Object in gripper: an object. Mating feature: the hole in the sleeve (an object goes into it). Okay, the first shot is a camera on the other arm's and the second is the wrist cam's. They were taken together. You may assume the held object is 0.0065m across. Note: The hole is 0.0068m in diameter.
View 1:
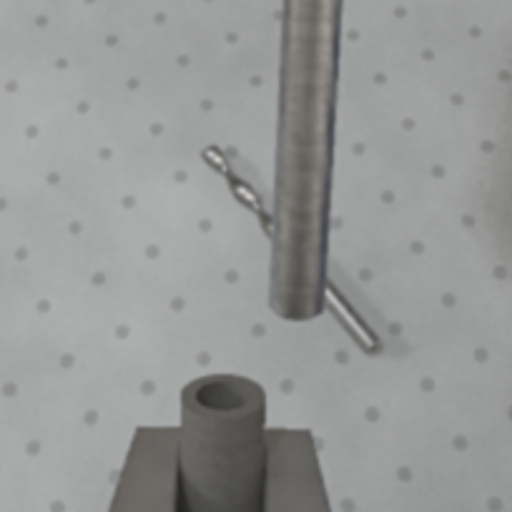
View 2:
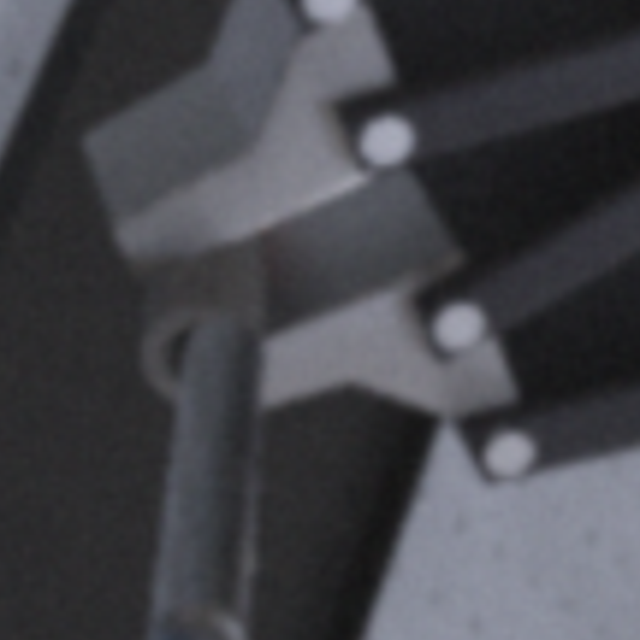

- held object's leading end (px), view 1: (296,311)
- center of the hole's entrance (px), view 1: (223,395)
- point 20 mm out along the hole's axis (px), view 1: (225,242)
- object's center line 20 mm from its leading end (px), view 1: (305,141)
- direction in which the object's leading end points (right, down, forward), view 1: [-0.04, 0.98, 0.20]
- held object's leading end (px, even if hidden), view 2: (226,350)
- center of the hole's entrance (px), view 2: (202,358)
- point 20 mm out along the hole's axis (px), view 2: (196,494)
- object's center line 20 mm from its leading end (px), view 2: (211,496)
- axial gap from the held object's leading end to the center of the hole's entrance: 14 mm
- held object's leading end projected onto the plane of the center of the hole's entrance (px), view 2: (228,262)
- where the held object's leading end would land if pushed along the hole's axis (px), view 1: (292,421)
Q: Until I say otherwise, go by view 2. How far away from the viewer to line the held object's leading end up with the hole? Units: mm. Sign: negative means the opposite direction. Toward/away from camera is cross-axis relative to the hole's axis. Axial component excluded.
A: 10
